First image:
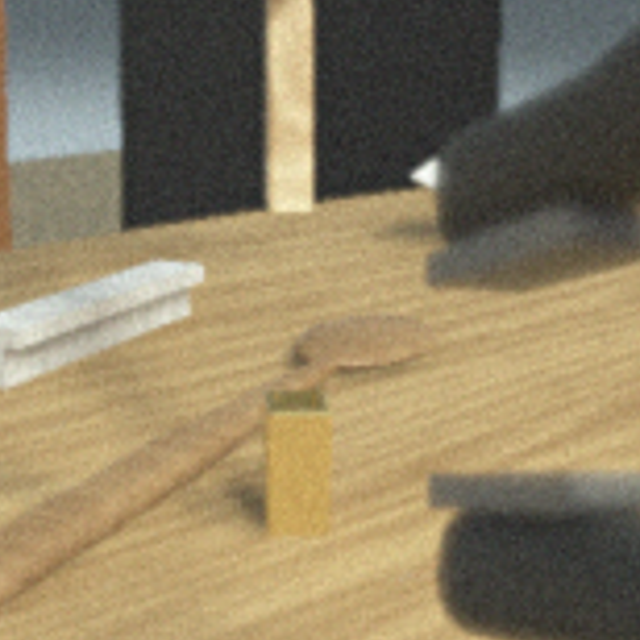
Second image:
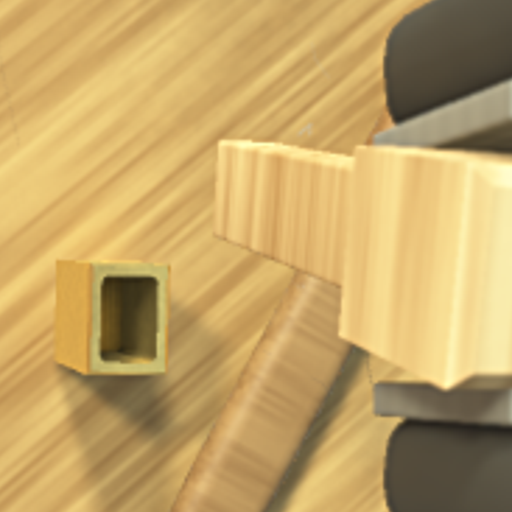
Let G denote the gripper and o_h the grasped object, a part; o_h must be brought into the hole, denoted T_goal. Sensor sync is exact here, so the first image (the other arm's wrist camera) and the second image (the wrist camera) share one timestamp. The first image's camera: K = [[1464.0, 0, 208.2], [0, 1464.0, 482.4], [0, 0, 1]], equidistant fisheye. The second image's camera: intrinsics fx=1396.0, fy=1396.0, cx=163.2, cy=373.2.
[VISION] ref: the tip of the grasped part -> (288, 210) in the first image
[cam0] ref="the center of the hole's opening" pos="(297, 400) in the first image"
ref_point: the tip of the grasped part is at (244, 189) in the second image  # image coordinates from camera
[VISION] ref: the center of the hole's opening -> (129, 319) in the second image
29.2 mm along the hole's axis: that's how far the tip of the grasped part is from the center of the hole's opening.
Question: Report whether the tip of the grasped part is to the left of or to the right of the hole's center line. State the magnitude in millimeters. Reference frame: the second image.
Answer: right, 2.8 mm
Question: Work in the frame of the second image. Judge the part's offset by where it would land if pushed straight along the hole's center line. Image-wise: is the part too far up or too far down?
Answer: Too far up
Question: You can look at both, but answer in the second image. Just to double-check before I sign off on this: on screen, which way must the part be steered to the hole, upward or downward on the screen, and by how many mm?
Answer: Downward, 12.6 mm
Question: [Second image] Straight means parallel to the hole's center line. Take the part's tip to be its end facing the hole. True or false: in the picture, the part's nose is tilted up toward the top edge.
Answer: True
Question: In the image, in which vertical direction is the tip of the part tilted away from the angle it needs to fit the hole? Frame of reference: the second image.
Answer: Up
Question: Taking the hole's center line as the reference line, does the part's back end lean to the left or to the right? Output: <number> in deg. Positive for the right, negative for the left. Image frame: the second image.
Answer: 0
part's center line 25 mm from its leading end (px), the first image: (288, 16)
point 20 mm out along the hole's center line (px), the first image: (299, 261)
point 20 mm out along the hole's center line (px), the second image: (182, 331)
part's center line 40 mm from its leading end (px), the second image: (460, 252)
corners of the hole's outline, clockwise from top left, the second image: (101, 274), (159, 276), (156, 363), (99, 362)
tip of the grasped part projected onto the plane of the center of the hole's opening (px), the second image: (154, 199)
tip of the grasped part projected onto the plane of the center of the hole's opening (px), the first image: (286, 428)
